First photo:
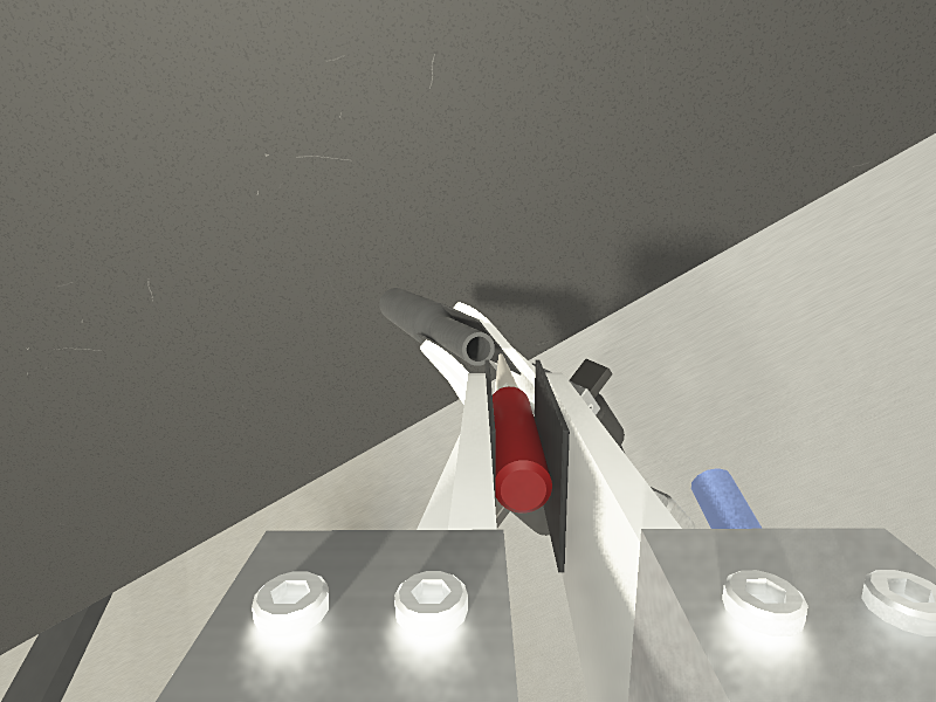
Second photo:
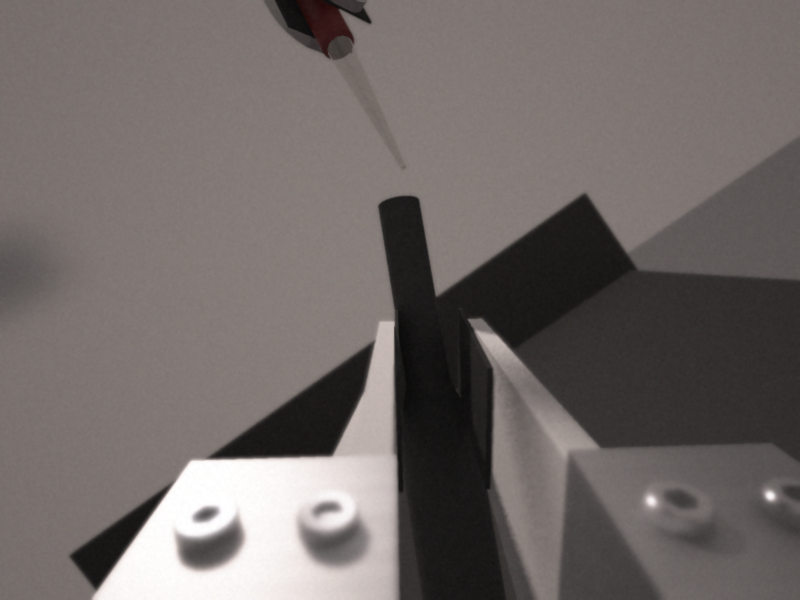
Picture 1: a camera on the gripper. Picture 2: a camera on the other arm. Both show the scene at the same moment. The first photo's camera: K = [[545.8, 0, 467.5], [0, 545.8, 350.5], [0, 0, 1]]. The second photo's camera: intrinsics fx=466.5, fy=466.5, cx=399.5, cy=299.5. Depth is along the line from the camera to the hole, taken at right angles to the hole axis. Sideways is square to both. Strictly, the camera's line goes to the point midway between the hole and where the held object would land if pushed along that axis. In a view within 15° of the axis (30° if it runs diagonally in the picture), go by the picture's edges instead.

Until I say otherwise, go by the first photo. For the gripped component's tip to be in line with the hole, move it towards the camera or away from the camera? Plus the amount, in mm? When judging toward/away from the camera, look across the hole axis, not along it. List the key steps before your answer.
The first photo: tip at [500, 356], hole at [478, 349]
The second photo: tip at [403, 167], hole at [398, 203]
Let g be the gap along the axis, d the offset away from the first photo's camera, and s the offset downward in the first photo
s ≈ -1.2 mm
In the first photo it looks 6.5 mm out along the axis: 0.35 g + 0.94 d + 0.01 s = 6.5
In the second photo it looks 7.8 mm out along the axis: 0.94 g + 0.31 d + 0.1 s = 7.8
Solving: g = 7.0 mm, d = 4.3 mm
Answer: 4.3 mm towards

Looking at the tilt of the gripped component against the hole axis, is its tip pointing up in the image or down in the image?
up

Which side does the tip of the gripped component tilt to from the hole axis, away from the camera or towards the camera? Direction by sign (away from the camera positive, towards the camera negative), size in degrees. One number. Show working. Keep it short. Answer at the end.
Tip at [500, 356]
50 mm back along its center line: [512, 424]
If it were straight, that would be at [590, 402]
The difference has a component of 51.6 px towards the camera
At about 4.51 px/mm, that's 51.6 / 4.51 = 11.4 mm
Its back end leans asin(11.4 / 50) = 13° that way, so its tip points away from the camera
Answer: 13
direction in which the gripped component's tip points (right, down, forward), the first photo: [0.01, -0.26, 0.97]
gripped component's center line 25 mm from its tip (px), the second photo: [361, 88]
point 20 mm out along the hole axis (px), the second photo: [385, 125]
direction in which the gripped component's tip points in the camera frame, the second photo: [0.41, 0.86, -0.29]
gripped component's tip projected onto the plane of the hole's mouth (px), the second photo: [408, 196]
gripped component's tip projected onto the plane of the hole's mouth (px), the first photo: [492, 351]

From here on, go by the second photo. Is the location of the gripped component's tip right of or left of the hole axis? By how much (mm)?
2.6 mm right

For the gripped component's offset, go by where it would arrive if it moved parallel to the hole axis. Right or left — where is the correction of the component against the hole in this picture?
Left
